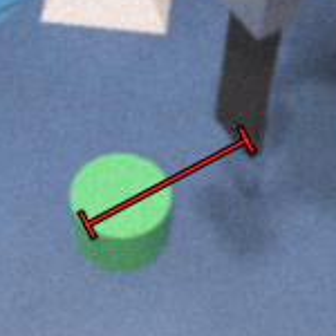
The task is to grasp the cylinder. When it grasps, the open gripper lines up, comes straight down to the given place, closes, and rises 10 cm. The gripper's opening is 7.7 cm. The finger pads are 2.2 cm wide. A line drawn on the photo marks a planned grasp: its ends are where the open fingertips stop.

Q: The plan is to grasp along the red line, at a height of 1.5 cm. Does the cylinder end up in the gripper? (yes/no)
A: no
